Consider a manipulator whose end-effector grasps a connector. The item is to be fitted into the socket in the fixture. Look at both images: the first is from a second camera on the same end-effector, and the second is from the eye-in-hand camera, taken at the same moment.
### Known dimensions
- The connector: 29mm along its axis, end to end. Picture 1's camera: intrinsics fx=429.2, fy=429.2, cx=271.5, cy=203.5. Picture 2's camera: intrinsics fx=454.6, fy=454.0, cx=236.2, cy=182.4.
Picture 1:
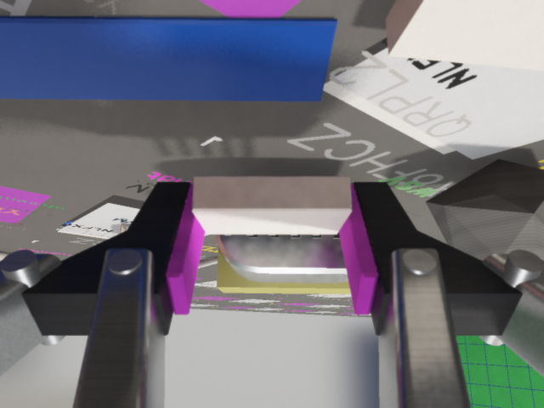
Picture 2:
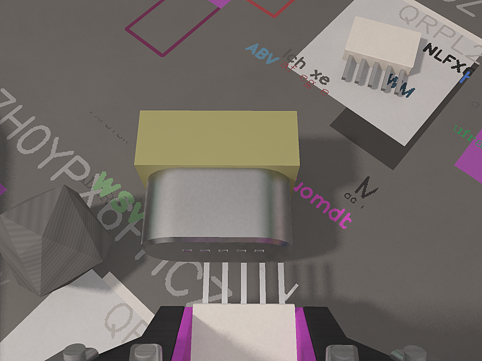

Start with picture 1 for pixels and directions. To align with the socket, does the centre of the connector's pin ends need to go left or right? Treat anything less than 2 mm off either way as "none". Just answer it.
Right
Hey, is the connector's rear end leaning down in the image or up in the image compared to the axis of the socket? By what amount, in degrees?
0.0°
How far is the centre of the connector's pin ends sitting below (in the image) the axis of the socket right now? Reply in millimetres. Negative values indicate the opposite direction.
0.6
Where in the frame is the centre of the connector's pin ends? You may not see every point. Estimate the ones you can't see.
(271, 232)
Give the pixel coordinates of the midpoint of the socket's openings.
(296, 233)
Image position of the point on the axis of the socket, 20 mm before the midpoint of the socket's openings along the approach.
(301, 210)
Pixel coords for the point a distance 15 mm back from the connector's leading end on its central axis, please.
(271, 215)
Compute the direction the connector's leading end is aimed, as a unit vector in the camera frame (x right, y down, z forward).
[0.00, 0.29, 0.96]
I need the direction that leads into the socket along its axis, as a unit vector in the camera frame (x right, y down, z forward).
[0.00, 0.29, 0.96]
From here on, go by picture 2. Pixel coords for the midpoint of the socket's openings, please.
(223, 250)
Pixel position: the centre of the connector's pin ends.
(243, 263)
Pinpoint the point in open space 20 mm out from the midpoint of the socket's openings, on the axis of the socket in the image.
(221, 324)
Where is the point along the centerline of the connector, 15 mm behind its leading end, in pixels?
(243, 319)
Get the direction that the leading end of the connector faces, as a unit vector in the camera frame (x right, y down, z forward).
[0.01, -0.91, 0.41]
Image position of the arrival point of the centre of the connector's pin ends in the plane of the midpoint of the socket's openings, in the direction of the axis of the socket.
(243, 250)
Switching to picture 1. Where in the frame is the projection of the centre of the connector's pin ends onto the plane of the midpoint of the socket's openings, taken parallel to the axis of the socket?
(271, 235)
